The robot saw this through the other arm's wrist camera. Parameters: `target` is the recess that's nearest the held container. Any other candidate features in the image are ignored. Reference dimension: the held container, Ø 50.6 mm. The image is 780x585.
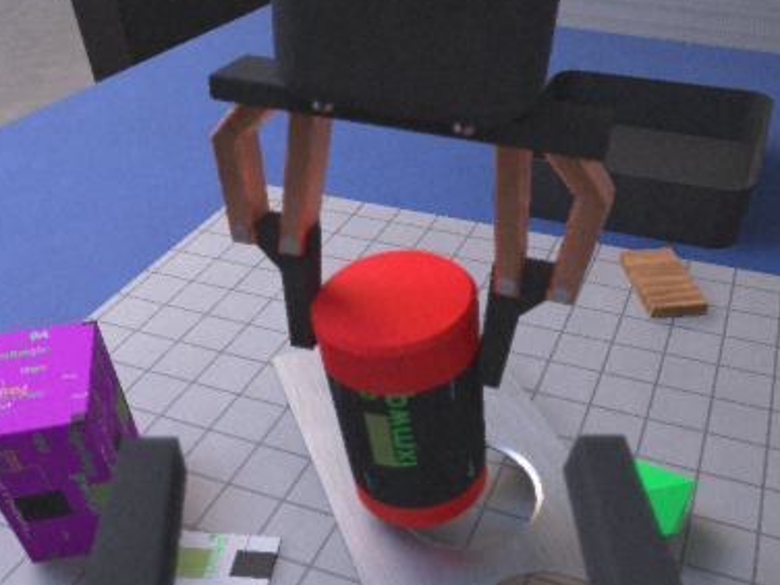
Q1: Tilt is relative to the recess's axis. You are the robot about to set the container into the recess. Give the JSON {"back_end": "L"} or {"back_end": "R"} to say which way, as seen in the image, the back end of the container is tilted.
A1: {"back_end": "L"}

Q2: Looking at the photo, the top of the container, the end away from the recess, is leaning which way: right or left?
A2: left

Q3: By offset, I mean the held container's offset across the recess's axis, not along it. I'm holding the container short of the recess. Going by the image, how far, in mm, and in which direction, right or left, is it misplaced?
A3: 17.0 mm, left

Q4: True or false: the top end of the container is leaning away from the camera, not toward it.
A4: False

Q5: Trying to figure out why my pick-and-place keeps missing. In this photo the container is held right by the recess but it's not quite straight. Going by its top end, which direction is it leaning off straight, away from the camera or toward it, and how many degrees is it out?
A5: Toward the camera, 4°
